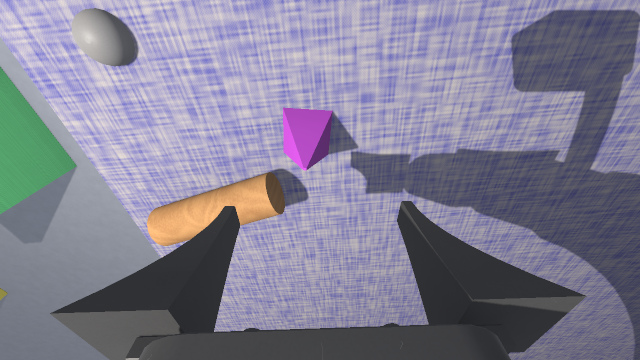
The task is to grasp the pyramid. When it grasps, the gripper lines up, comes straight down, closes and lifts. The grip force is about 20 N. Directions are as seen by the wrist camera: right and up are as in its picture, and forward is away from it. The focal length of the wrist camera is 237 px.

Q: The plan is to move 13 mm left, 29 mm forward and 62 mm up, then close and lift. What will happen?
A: The fingers miss it, and close on air.

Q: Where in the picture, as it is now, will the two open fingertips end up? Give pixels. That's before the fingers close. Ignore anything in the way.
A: (233, 105) and (362, 102)

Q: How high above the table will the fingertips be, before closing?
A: 41 mm

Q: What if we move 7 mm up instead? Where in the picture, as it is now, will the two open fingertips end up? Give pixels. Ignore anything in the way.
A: (237, 200) and (399, 195)

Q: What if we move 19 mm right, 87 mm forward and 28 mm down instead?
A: (295, 233) and (387, 230)

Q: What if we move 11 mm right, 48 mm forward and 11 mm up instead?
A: (278, 188) and (392, 185)

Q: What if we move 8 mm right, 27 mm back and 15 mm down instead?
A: (234, 266) and (445, 259)

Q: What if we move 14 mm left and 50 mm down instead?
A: (209, 319) and (370, 314)

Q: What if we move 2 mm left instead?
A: (234, 215) and (395, 210)

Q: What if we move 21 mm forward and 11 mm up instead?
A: (250, 190) and (386, 186)
